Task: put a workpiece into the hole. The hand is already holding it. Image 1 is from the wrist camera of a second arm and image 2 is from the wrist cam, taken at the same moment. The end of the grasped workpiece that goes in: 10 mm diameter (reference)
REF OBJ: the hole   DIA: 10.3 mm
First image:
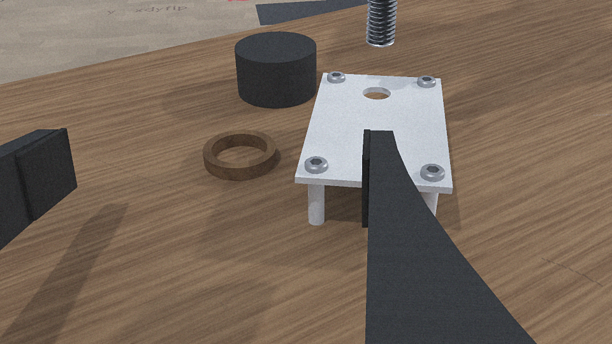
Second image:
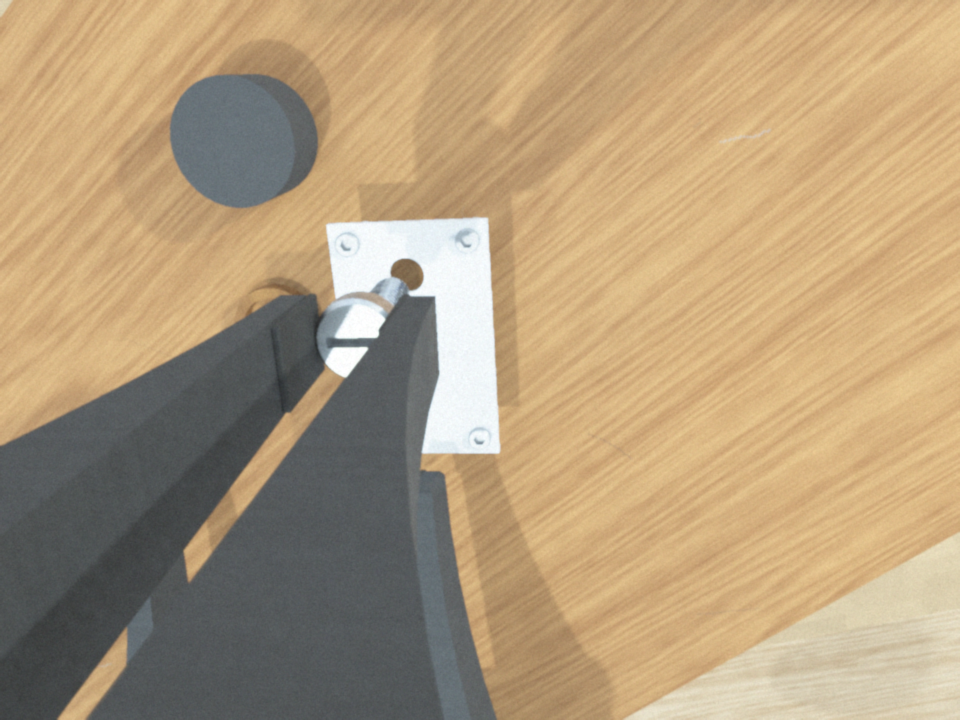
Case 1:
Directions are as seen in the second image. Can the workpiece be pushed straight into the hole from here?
Yes. It's lined up and straight, so slide it straight in.
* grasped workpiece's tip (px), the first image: (380, 42)
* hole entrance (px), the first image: (376, 93)
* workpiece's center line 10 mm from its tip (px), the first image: (381, 13)
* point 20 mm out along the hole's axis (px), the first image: (379, 40)
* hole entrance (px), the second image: (406, 275)
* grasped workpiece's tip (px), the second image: (392, 295)
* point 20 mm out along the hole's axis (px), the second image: (390, 296)
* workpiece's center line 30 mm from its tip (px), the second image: (362, 334)
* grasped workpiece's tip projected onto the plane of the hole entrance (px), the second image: (406, 275)
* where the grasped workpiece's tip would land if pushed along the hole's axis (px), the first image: (376, 93)
